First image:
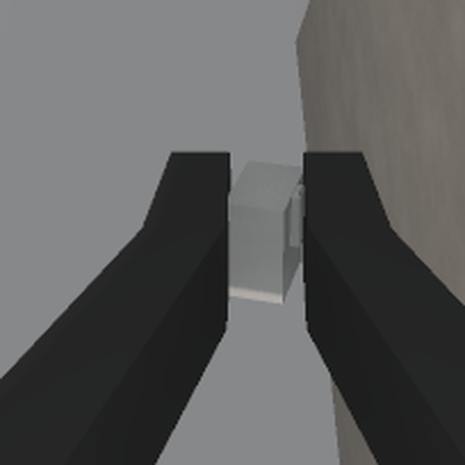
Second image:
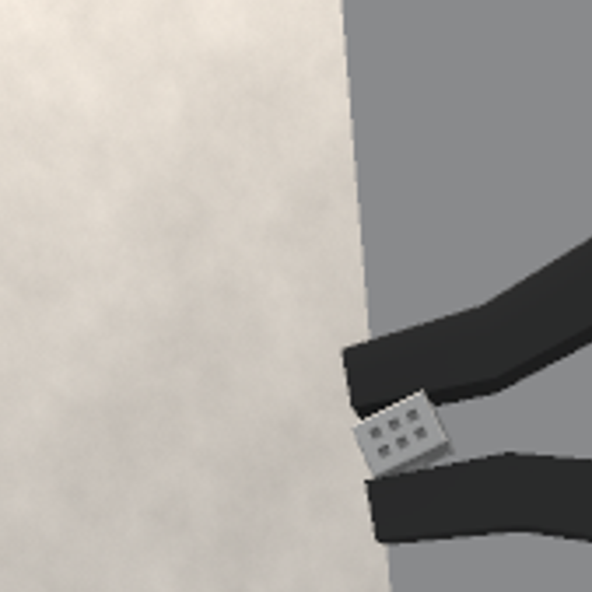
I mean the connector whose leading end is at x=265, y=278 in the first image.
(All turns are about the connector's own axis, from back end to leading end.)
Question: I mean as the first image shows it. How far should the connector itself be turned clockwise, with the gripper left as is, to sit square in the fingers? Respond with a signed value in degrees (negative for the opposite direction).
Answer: -15

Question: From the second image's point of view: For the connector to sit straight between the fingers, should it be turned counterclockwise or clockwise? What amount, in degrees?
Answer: clockwise, 15°

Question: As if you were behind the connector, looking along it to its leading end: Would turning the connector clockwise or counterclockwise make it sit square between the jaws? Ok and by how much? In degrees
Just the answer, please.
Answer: counterclockwise, 15°

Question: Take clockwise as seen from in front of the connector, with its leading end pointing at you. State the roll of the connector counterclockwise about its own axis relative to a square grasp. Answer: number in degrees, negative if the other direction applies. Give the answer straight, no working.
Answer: 15
